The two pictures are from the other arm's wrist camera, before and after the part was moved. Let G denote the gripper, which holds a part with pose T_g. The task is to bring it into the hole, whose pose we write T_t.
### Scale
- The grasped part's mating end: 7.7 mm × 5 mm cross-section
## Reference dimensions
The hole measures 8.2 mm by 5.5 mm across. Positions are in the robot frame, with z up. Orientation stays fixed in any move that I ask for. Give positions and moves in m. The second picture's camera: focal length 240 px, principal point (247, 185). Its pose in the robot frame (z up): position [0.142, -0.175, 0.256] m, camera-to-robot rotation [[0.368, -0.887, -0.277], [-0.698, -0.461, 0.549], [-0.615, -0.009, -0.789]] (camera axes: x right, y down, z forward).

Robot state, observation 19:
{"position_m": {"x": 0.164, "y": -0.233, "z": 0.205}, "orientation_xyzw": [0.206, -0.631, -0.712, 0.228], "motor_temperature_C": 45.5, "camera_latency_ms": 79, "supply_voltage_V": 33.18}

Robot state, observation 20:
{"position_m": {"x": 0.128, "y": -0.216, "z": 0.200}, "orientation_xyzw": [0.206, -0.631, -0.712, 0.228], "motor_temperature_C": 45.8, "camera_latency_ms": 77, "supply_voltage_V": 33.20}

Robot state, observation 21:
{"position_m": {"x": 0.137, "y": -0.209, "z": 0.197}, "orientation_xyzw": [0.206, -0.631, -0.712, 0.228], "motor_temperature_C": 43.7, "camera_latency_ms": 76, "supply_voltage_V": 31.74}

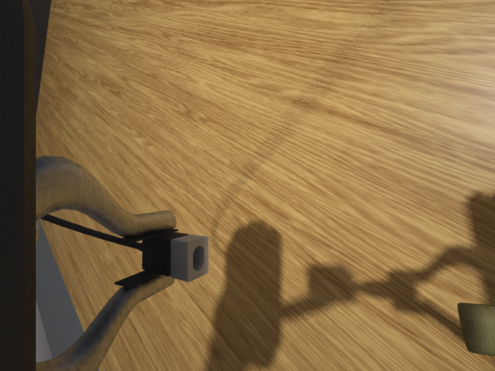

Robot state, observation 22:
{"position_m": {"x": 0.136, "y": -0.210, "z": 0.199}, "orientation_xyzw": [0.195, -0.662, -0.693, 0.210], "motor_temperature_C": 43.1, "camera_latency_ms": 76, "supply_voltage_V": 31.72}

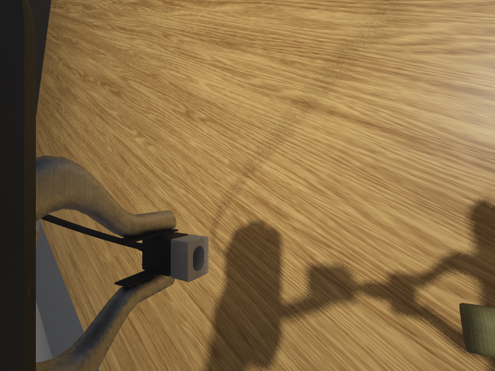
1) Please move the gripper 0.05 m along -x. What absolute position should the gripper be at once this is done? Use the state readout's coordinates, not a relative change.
{"x": 0.086, "y": -0.210, "z": 0.199}
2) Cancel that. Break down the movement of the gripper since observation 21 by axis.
{"x": -0.001, "y": -0.001, "z": 0.002}
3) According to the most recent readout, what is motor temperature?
43.1 C
